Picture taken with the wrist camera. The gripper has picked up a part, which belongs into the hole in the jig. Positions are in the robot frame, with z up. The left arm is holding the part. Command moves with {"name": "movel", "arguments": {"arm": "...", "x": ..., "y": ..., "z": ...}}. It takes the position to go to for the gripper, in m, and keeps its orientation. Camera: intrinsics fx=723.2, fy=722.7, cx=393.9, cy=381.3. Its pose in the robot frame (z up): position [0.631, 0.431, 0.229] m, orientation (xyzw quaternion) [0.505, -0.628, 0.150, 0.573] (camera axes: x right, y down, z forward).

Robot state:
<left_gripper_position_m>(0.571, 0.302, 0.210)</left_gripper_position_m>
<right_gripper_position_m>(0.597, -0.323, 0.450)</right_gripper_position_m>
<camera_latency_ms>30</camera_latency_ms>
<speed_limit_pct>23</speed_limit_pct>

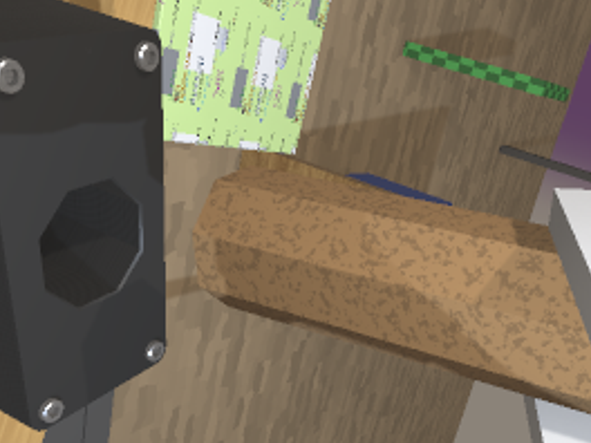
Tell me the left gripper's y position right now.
0.302
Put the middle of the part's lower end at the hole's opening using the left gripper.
{"name": "movel", "arguments": {"arm": "left", "x": 0.558, "y": 0.309, "z": 0.174}}
